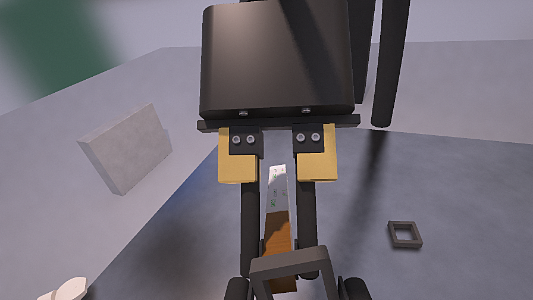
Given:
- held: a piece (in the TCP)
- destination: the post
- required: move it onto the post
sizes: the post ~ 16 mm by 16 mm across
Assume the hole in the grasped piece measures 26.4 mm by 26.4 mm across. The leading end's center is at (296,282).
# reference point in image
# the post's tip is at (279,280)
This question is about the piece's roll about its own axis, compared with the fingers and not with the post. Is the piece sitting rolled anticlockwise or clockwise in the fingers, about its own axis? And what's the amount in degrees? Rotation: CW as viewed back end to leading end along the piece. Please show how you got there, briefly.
Across its leading end, its midline runs from (260,289) to (333,276)
Square in the fingers, that would run from (258,282) to (334,283)
So it's rolled about 13° anticlockwise
Final answer: anticlockwise, 13°
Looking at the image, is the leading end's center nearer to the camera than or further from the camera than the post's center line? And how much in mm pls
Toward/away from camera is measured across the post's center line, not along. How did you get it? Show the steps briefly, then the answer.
Leading end at (296,282), post at (279,280)
Gap along the axis ≈ 3.5 mm
Pushed straight on, it lands at (295,277)
Its miss has a component of 2.4 px nearer to the camera
Scale that way ≈ 1.66 px/mm
Offset = 2.4 / 1.66 = 1.4 mm
Final answer: nearer, 1.4 mm
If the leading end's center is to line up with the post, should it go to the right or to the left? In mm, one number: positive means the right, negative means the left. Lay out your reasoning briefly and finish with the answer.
Leading end at (296,282), post at (279,280)
Gap along the axis ≈ 3.5 mm
Pushed straight on, it lands at (295,277)
Its miss has a component of 16.7 px to the right
Scale that way ≈ 1.98 px/mm
Offset = 16.7 / 1.98 = 8.4 mm
Final answer: -8.4
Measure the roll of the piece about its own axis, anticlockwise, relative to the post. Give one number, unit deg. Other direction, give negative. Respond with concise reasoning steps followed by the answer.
Across its leading end, its midline runs from (260,289) to (333,276)
Matched to the post, that would run from (259,287) to (333,278)
So it's rolled about 5° anticlockwise
Final answer: 5
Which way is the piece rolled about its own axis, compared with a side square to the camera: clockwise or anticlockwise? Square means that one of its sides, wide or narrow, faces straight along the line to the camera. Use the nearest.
anticlockwise
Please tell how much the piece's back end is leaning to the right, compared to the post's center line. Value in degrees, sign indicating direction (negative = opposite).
0
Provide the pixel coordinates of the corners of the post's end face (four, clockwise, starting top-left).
(260,269), (292,265), (297,291), (266,295)
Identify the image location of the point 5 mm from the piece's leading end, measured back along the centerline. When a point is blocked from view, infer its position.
(296,291)
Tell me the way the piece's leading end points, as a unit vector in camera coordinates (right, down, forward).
[0.04, -0.25, 0.97]
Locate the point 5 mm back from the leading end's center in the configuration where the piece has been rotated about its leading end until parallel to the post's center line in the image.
(297,291)
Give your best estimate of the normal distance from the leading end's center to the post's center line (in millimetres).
8.5 mm
